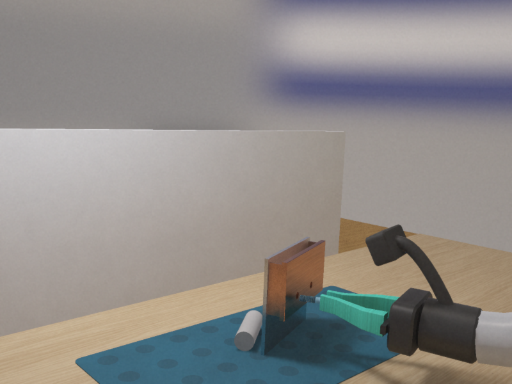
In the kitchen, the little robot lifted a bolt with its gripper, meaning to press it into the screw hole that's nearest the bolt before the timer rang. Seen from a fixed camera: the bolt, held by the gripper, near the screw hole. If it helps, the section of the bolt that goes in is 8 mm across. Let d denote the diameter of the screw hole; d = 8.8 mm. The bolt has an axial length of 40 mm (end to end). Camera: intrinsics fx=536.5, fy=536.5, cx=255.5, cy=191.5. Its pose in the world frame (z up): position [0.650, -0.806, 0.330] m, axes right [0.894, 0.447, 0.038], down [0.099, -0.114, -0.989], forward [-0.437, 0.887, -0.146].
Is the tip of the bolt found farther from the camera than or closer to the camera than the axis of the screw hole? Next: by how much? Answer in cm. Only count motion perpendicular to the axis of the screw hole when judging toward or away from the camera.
Unclear from this view: somewhere between 1.30 cm closer and 0.20 cm farther. A closer look or another angle would help.

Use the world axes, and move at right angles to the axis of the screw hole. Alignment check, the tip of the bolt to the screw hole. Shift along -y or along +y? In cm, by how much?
Unclear from this view: probably between 0.50 cm -y and 0.60 cm +y. I'd look again from closer, or from another side.
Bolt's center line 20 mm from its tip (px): (316, 300)
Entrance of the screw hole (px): (297, 295)

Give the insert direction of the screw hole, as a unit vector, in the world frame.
[-1.00, 0.00, 0.00]

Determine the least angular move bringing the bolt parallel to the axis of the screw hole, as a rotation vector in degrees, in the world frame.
[0, 0, -7]

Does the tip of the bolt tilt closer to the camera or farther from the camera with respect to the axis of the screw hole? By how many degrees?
Hard to tell from this view: probably between 34° closer and 1° farther. A closer look or another angle would help.
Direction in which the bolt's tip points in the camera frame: [-0.94, -0.08, 0.32]
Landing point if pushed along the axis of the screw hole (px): (296, 297)
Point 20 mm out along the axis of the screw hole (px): (312, 298)
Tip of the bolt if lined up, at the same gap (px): (300, 296)
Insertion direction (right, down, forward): [-0.89, -0.10, 0.44]
